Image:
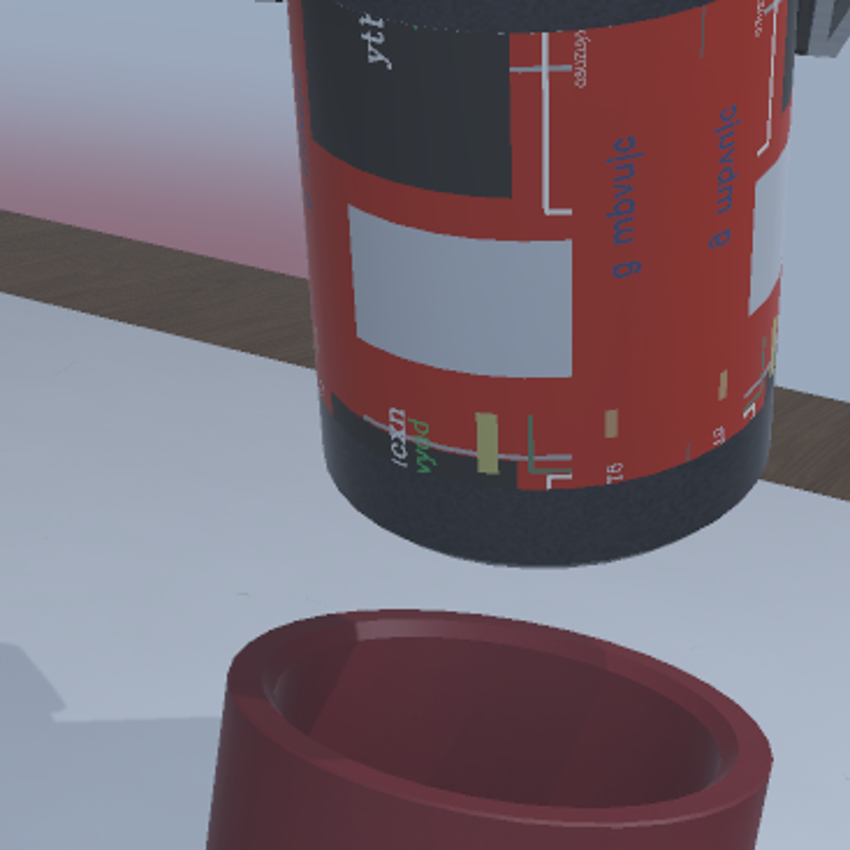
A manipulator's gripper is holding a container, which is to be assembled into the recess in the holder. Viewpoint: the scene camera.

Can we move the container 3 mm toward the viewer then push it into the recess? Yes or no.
No. Swing the container's top 8.3° to the right and 19.8° away from the viewer, pivoting on its bottom. Then make that move, and push it straight in.
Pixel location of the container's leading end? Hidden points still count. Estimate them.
(544, 445)
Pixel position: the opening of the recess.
(499, 704)
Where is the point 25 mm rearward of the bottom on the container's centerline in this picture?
(542, 278)
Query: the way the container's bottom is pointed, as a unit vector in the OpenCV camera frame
[0.08, 0.80, 0.59]
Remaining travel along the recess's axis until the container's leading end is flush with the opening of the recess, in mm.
36 mm
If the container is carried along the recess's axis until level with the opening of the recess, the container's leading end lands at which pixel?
(502, 697)
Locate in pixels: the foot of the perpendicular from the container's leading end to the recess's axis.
(541, 451)
